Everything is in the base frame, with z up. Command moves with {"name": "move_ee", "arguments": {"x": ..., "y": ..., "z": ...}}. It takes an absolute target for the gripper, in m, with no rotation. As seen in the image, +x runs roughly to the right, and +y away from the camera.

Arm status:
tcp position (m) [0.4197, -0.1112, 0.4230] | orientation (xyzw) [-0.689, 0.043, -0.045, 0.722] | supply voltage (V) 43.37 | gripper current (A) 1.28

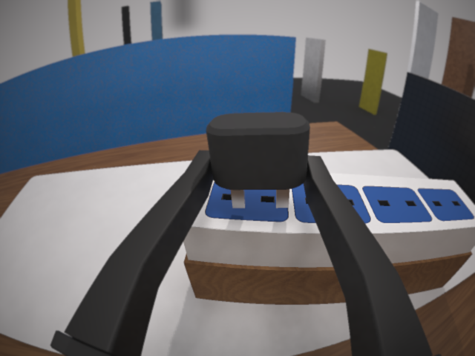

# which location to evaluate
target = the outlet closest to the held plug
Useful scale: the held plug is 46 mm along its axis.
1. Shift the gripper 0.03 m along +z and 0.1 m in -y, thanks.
{"name": "move_ee", "arguments": {"x": 0.4197, "y": -0.2112, "z": 0.4530}}

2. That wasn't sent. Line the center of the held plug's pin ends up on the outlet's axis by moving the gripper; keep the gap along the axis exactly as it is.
{"name": "move_ee", "arguments": {"x": 0.4140, "y": -0.0991, "z": 0.4230}}

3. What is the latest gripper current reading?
1.28 A
